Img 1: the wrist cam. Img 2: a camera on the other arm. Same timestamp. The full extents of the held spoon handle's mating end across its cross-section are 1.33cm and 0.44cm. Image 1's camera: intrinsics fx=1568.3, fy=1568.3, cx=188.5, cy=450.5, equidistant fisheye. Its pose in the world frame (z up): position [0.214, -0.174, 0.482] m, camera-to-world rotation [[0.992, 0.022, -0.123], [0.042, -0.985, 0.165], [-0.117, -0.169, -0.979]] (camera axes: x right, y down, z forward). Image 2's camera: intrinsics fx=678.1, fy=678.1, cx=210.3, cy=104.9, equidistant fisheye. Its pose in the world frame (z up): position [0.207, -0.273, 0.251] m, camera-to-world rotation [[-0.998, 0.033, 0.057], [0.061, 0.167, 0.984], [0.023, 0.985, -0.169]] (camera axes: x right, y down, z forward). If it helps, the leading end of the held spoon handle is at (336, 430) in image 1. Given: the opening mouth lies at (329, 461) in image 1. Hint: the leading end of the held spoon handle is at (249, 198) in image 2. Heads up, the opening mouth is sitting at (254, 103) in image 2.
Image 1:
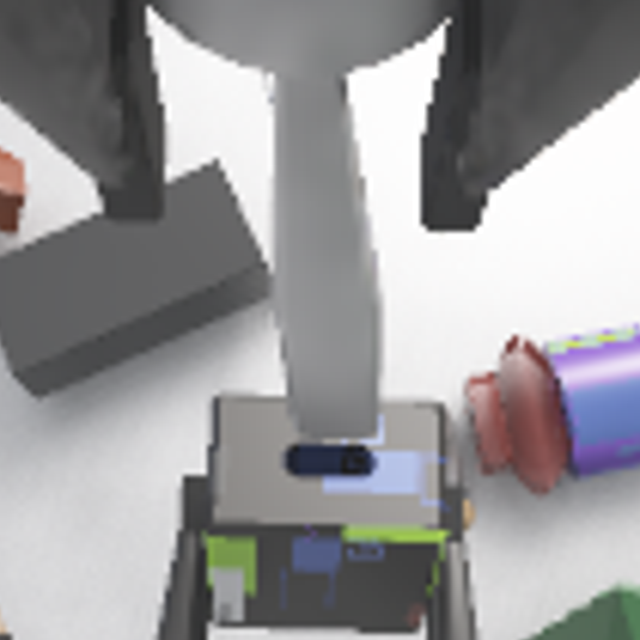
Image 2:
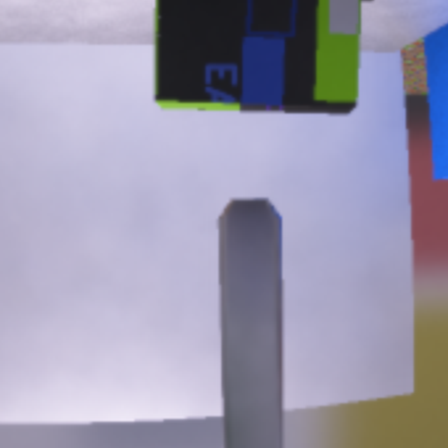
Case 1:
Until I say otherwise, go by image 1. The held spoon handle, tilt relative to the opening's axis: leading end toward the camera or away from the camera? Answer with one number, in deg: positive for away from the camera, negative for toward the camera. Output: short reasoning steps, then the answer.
Leading end at (336, 430)
50 mm back along its center line: (329, 320)
If it were straight, that would be at (354, 241)
The difference has a component of 74.6 px toward the camera
At about 6.75 px/mm, that's 74.6 / 6.75 = 11.1 mm
Its rear end leans asin(11.1 / 50) = 13° that way, so its leading end points away from the camera
So: 13
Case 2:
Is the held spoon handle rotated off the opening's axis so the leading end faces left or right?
Right
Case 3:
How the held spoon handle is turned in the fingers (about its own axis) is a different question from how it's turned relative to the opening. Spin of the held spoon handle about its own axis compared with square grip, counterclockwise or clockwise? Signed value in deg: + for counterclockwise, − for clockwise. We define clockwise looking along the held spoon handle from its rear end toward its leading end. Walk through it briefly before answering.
Across its leading end, its midline runs from (310, 430) to (363, 430)
Square in the fingers, that would run from (310, 430) to (363, 430)
So it's rolled about 0°
So: 0
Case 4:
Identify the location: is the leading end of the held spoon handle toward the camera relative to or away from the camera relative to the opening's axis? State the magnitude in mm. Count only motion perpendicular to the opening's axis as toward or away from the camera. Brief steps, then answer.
Image 1: leading end at (336, 430), opening at (329, 461)
Image 2: leading end at (249, 198), opening at (254, 103)
Let g be the gap along the axis, d the offset away from image 1's camera, and s the offset to the right in image 1
s ≈ 0.7 mm
In image 1 it looks 4.8 mm out along the axis: 0.45 g + 0.89 d = 4.8
In image 2 it looks 19.9 mm out along the axis: 0.99 g - 0.14 d + 0.01 s = 19.9
Solving: g = 19.5 mm, d = -4.4 mm
So: Toward, 4.4 mm
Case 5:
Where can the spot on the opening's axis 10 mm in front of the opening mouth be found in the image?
(332, 432)
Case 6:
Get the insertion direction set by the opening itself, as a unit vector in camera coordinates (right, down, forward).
[0.04, 0.46, 0.89]
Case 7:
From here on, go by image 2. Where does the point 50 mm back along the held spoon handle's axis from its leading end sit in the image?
(253, 423)
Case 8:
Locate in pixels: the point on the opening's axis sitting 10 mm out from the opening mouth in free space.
(252, 150)
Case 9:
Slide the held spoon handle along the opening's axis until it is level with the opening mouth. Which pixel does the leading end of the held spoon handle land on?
(252, 106)
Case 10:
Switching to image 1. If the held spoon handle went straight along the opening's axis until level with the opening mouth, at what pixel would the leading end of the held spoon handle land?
(331, 486)
